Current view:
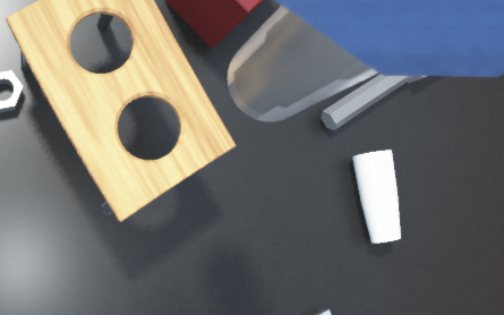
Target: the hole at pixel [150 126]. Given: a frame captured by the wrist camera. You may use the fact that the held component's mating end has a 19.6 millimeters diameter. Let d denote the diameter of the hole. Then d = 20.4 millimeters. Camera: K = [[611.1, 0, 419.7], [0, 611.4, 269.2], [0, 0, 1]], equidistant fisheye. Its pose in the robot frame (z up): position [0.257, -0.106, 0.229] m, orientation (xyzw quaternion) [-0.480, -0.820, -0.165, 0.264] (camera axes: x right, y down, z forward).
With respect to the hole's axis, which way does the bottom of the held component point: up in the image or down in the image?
Up
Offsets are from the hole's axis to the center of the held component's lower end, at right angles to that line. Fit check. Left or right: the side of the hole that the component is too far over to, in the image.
Right
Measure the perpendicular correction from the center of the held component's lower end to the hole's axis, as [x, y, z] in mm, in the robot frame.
[8.4, -13.3, 0.0]
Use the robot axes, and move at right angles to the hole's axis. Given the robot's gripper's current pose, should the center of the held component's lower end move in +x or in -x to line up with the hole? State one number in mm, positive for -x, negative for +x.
-8.4
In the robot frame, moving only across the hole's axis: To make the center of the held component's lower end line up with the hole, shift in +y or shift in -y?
-y
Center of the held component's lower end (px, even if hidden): (267, 80)
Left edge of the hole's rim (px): (118, 124)
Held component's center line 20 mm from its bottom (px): (297, 58)
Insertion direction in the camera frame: [-0.59, -0.02, 0.81]
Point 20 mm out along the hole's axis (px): (164, 112)
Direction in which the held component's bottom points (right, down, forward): [-0.51, -0.06, 0.86]
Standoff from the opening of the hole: 57.2 mm
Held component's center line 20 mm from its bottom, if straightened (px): (306, 55)
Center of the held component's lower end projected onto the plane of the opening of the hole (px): (199, 128)
